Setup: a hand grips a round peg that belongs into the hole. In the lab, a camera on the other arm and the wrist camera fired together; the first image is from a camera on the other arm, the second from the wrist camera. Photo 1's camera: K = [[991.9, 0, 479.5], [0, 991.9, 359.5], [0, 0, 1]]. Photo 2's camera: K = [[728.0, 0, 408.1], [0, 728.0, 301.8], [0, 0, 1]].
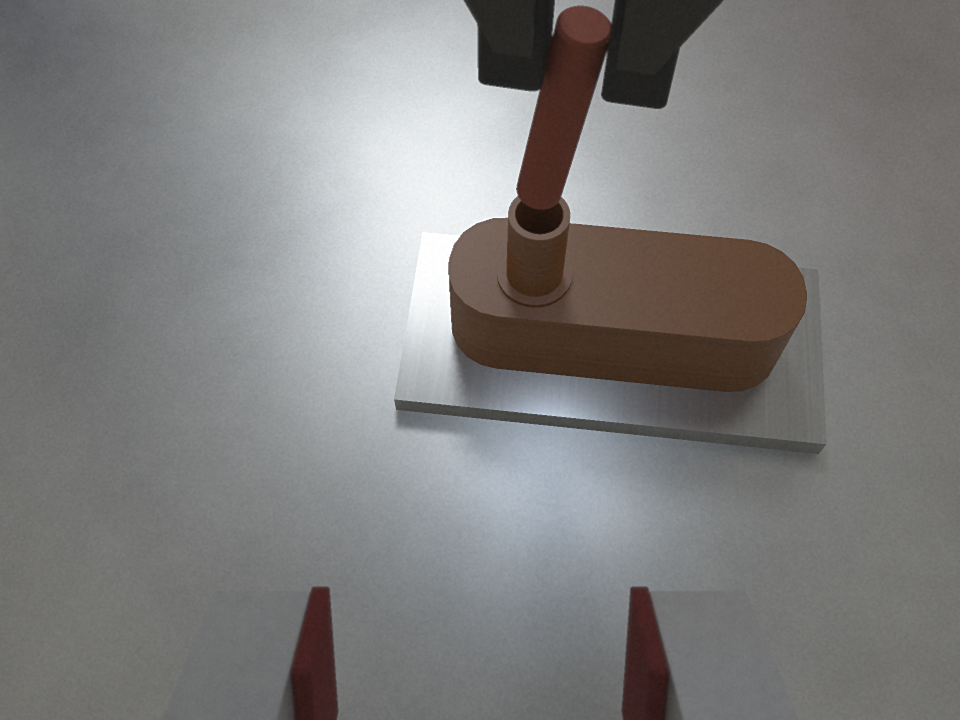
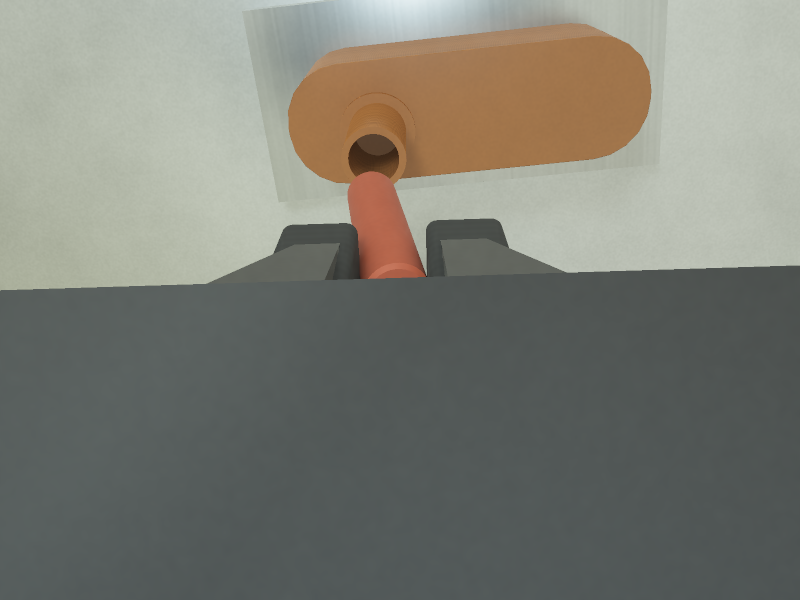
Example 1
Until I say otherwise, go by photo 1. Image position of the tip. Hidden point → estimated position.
(538, 192)
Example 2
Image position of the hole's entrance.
(539, 214)
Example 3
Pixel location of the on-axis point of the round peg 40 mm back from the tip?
(582, 34)
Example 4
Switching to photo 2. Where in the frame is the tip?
(371, 194)
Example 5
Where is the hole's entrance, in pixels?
(373, 159)
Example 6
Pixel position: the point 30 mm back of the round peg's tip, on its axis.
(388, 259)
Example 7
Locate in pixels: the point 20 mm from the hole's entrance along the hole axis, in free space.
(369, 192)
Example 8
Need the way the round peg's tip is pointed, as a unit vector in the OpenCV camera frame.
[-0.12, -0.44, 0.89]
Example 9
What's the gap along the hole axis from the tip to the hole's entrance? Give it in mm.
11.2 mm
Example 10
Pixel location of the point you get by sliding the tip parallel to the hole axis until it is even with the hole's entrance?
(373, 175)
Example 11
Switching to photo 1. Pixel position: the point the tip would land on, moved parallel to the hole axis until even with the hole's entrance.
(535, 227)
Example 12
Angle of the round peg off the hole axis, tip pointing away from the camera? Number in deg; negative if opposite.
0
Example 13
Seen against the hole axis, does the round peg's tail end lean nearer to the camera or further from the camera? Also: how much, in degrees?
0°
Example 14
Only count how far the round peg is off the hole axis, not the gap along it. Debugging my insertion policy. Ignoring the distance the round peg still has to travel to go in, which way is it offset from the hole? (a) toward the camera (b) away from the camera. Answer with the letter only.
a
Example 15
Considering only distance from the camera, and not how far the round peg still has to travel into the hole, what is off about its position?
It is too close to the camera
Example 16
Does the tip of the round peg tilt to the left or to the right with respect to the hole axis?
left
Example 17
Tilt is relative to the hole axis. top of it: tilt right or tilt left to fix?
left
